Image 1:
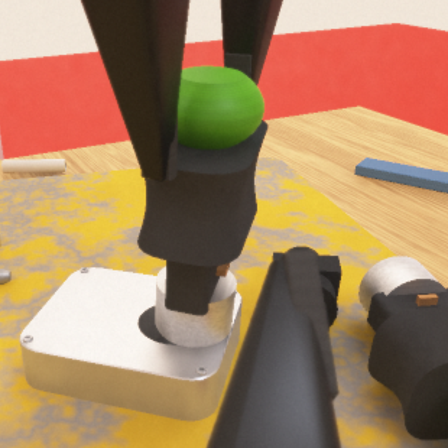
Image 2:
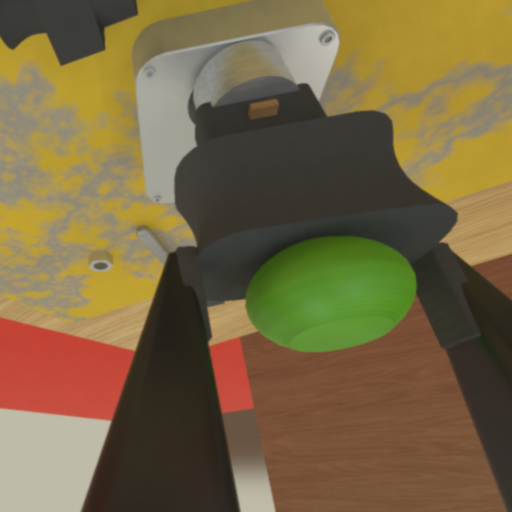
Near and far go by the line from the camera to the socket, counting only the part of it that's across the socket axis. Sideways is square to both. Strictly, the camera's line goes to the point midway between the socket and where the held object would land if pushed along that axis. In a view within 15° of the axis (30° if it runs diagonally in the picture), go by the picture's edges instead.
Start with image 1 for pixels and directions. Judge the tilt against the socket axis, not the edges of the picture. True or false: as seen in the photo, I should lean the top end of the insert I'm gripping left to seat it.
True
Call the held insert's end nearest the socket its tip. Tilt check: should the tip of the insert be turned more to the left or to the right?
right
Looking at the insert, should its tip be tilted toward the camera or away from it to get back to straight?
toward
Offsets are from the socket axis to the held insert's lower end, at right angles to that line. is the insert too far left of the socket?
no
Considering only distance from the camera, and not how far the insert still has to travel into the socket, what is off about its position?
It is too close to the camera
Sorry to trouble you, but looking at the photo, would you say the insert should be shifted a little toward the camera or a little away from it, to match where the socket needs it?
away
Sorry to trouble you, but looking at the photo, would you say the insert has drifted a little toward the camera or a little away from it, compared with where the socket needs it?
toward
